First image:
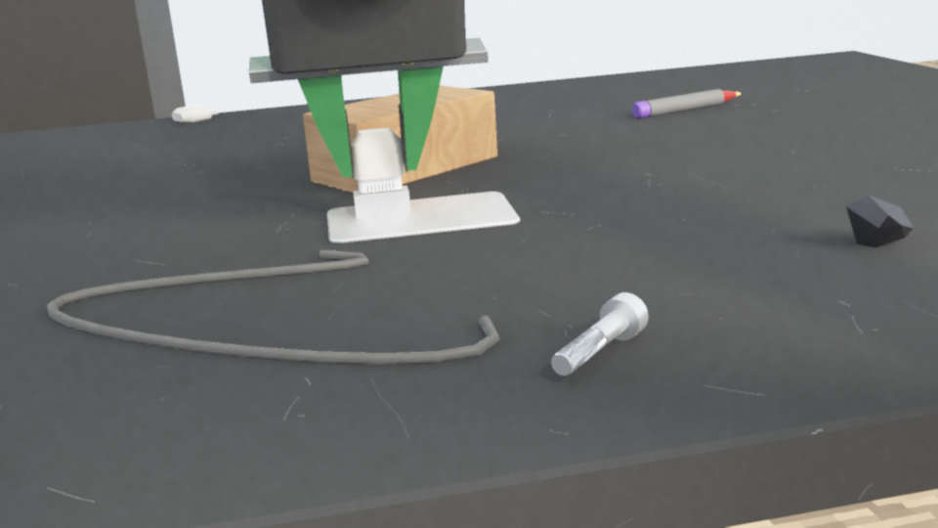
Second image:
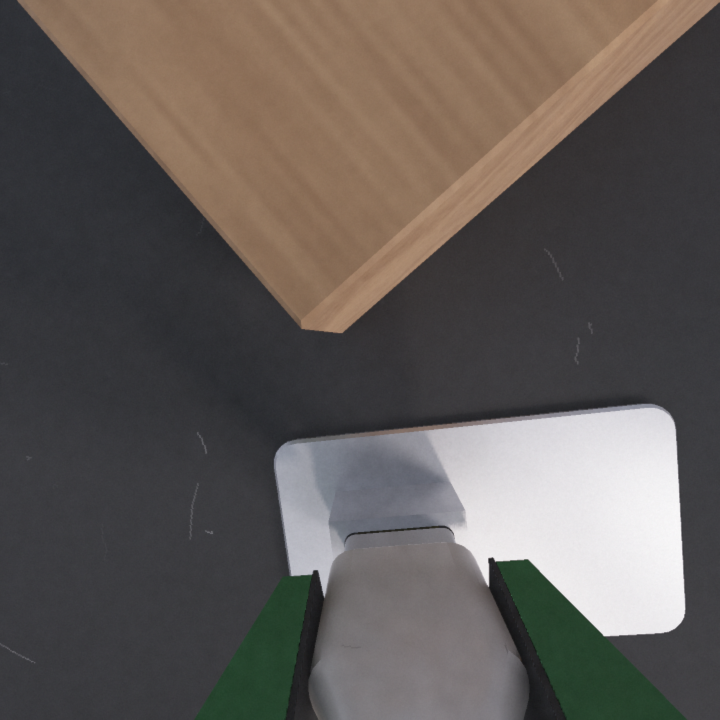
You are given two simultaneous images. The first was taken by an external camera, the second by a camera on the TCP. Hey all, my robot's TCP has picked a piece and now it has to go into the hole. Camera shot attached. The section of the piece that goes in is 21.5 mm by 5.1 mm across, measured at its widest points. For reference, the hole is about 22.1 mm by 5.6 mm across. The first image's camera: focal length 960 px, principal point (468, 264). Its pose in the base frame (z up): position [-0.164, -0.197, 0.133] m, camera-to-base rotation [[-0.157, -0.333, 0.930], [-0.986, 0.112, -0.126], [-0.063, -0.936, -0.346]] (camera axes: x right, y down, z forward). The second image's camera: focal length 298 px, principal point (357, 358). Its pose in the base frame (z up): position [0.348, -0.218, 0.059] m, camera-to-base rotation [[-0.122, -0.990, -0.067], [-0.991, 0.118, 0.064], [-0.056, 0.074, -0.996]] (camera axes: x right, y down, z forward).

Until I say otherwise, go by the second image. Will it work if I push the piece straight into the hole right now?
Yes. It's lined up and straight, so guide it straight in.
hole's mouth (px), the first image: (380, 190)
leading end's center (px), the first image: (380, 190)
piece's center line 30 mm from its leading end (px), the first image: (374, 132)
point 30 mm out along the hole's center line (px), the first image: (375, 132)
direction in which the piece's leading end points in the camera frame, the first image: [0.06, 0.94, 0.34]
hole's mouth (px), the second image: (399, 542)
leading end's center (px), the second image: (399, 542)
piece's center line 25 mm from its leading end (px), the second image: (416, 690)
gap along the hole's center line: 0.2 mm
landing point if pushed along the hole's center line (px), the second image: (398, 542)
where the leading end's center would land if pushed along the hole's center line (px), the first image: (380, 190)
